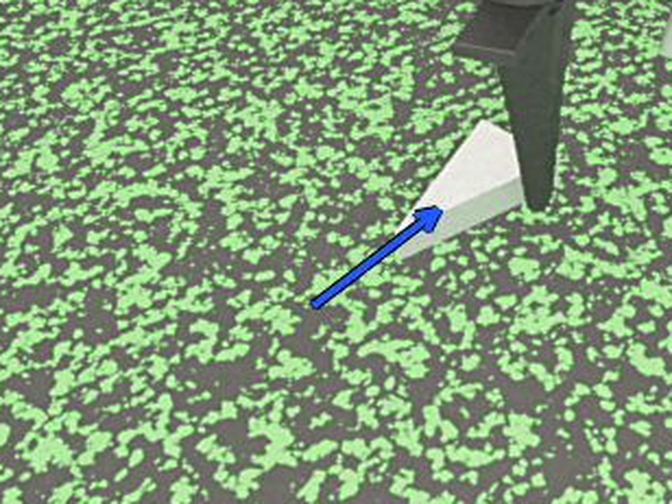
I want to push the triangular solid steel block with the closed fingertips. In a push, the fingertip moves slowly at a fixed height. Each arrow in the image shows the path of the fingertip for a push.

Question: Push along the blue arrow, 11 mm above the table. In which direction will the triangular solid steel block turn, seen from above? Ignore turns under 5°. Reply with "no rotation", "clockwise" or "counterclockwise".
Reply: no rotation
